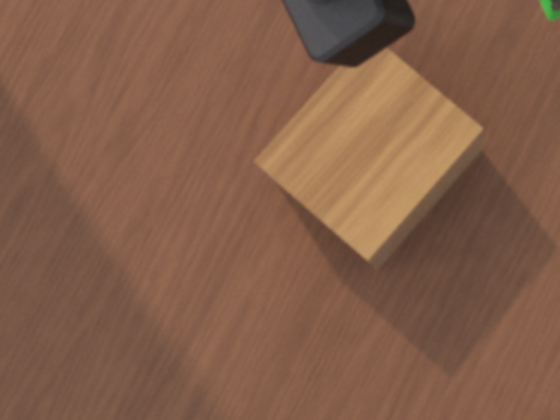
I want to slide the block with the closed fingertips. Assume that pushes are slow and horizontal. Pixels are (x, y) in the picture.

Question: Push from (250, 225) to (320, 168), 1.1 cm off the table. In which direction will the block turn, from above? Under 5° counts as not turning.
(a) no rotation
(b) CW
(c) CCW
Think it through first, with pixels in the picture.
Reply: In the picture, it goes mostly right.
The center of mass is at (373, 155). Projected to the push's height, it's at (376, 160).
The push's line passes above the center of mass.
Pushing right, above the center of mass, turns it clockwise.
Answer: b
